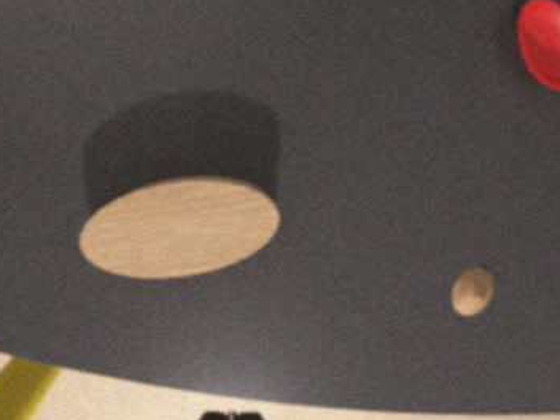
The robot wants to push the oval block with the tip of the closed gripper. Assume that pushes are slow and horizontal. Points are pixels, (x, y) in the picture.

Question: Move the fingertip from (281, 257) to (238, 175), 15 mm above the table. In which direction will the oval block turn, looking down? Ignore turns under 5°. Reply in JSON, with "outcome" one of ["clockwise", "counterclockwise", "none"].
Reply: {"outcome": "counterclockwise"}
